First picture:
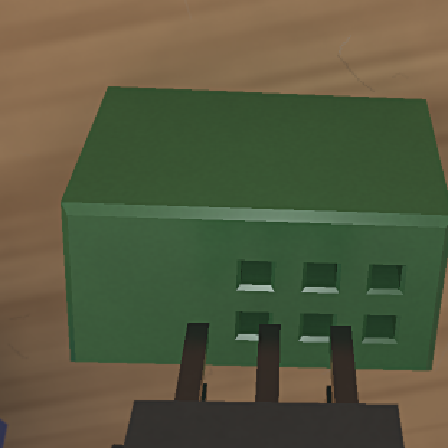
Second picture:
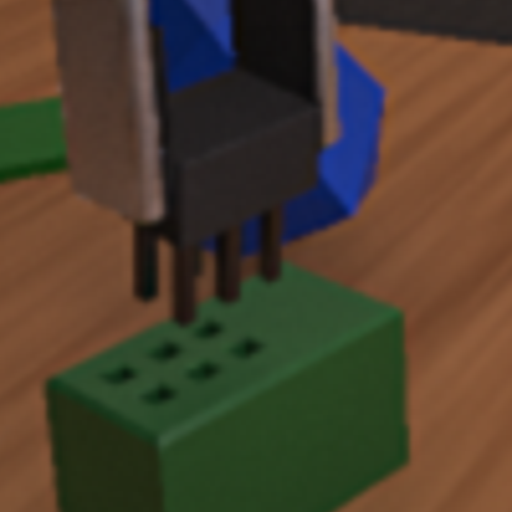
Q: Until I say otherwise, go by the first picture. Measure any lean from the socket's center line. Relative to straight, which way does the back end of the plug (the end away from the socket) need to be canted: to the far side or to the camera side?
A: Far side

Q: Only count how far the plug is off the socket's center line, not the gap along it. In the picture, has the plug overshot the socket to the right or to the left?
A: It has overshot to the left.

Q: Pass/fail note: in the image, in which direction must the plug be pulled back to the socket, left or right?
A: Right
